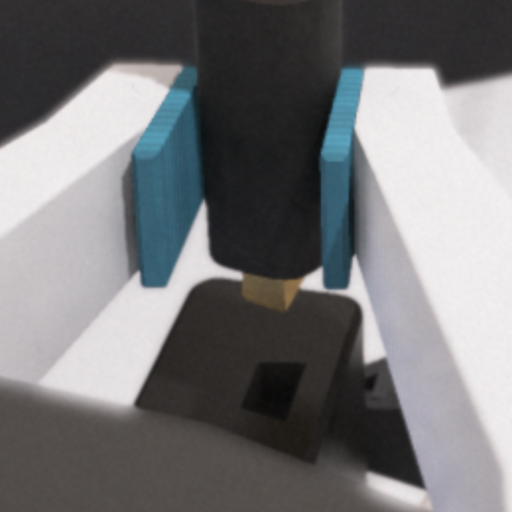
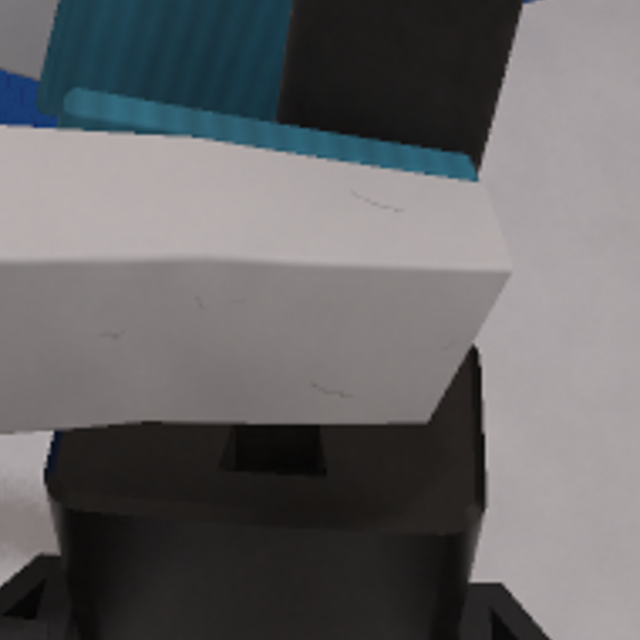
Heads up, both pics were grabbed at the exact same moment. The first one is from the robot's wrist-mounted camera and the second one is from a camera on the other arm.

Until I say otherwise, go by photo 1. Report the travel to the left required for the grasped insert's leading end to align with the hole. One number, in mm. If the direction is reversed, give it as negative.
1
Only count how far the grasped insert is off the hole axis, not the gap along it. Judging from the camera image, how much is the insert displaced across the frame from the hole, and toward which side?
1 mm toward the right
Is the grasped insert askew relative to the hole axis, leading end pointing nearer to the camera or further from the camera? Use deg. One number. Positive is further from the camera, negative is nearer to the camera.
-6
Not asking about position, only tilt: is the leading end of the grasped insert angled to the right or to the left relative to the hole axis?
left
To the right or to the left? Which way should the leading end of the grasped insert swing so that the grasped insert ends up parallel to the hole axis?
right
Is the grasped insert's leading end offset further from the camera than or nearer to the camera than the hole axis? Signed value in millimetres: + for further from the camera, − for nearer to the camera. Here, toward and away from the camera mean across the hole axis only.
4
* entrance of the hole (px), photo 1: (272, 388)
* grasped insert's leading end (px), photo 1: (277, 288)
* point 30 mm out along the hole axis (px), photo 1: (254, 176)
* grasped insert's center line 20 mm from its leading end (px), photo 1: (272, 129)
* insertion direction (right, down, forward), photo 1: [-0.04, 0.81, 0.59]
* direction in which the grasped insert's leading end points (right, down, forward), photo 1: [-0.06, 0.86, 0.50]
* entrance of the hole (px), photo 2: (274, 446)
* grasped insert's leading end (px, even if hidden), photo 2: (332, 357)
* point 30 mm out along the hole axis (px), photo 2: (276, 155)
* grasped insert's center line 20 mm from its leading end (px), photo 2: (376, 147)
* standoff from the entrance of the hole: 11 mm
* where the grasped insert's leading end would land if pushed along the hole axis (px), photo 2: (327, 449)
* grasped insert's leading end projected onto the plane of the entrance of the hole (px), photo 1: (283, 360)
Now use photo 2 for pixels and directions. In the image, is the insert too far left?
No
